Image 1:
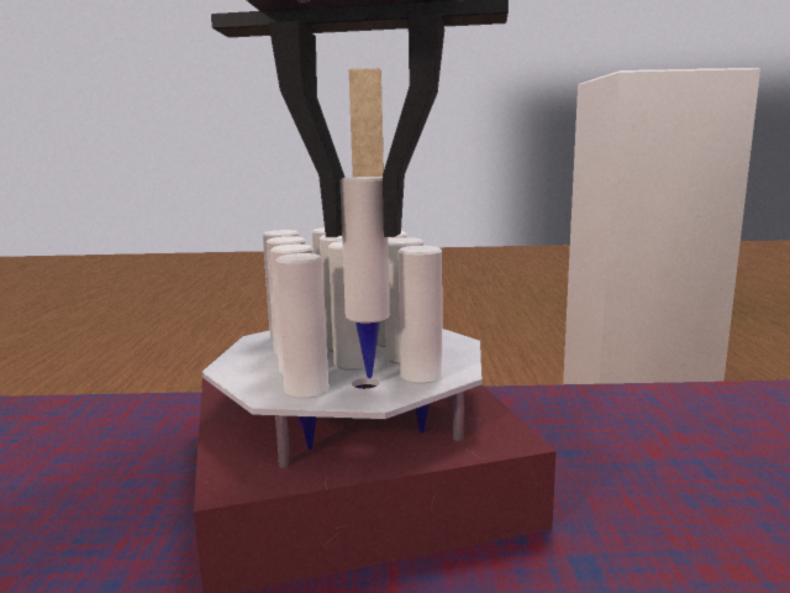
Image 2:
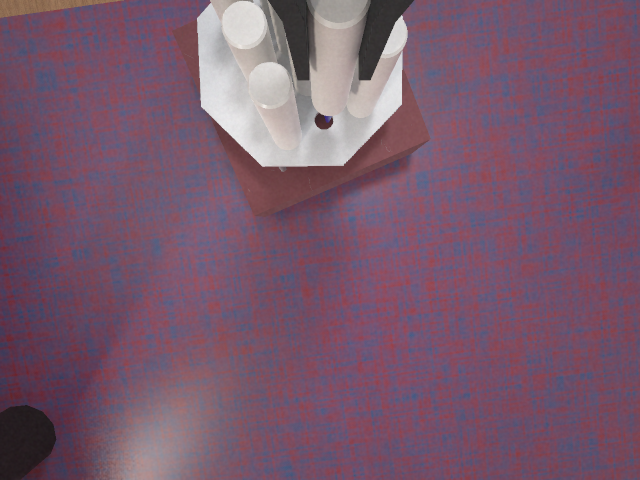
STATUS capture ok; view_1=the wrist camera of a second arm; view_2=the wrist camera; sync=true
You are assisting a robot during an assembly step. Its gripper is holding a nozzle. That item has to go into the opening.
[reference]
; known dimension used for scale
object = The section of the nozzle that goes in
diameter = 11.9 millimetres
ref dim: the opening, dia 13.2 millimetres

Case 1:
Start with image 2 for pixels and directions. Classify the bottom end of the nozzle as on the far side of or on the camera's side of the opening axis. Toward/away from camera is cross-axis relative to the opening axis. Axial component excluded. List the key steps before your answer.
Image 2: leading end at (327, 120), opening at (324, 119)
Image 1: leading end at (369, 377), opening at (365, 383)
Let g be the gap along the axis, d the offset away from image 2's camera, and s the offset to the right in image 2
s ≈ 2.6 mm
In image 2 it looks -0.4 mm out along the axis: 0.39 g + 0.92 d - 0.02 s = -0.4
In image 1 it looks 2.5 mm out along the axis: 0.93 g + 0.36 d - 0.1 s = 2.5
Solving: g = 3.7 mm, d = -2.0 mm
Answer: Camera's side
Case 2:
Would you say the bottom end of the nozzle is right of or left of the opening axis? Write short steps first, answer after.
Leading end at (327, 120), opening at (324, 119)
Gap along the axis ≈ 3.8 mm
Pushed straight in, it lands at (327, 123)
Its miss has a component of 3.7 px right
Scale that way ≈ 1.45 px/mm
Offset = 3.7 / 1.45 = 2.6 mm
Answer: Right
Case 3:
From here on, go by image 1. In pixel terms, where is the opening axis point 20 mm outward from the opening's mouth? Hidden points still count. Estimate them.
(364, 342)
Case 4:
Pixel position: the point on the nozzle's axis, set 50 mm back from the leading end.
(366, 271)
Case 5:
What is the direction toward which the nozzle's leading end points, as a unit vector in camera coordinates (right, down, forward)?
[0.02, 0.97, 0.24]
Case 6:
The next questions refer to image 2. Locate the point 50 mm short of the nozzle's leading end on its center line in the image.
(331, 74)
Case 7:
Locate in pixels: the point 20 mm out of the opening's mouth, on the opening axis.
(324, 105)
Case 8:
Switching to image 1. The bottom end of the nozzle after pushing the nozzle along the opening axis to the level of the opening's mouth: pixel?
(369, 385)
